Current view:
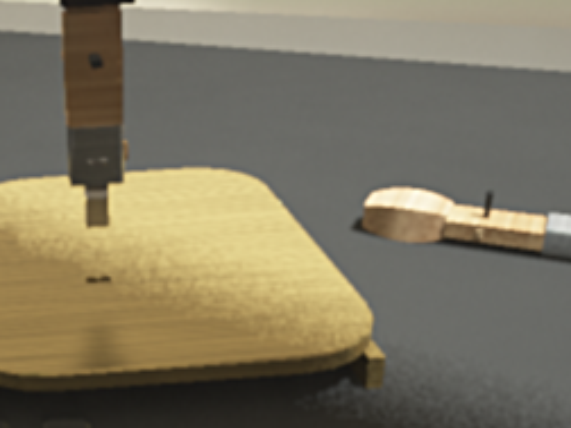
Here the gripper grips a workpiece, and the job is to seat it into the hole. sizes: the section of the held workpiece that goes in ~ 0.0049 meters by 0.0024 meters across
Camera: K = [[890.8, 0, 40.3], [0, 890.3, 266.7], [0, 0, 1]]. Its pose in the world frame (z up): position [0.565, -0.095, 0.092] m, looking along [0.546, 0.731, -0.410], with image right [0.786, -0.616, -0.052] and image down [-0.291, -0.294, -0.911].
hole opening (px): (98, 279)
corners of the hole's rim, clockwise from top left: (86, 277), (110, 275), (111, 281), (87, 282)
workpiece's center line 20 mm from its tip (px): (94, 132)
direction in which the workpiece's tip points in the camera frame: [0.05, 0.91, 0.41]
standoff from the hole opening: 12.4 mm
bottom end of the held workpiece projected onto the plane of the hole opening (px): (98, 279)
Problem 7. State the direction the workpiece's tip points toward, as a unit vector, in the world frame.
[0.00, 0.00, -1.00]
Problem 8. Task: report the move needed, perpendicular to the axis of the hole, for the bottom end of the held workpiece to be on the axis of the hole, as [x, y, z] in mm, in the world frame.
[0.0, 0.0, 0.0]
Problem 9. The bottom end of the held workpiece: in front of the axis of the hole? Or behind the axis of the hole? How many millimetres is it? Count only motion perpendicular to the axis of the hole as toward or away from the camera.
0.0 mm
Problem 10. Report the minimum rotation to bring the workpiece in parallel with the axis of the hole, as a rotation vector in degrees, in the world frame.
[0, 0, 0]
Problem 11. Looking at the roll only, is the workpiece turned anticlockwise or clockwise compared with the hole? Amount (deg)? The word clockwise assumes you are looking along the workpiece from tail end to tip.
Can't tell exactly from this view: somewhere between 25.0° clockwise and 21.0° anticlockwise. A closer look or another angle would help.
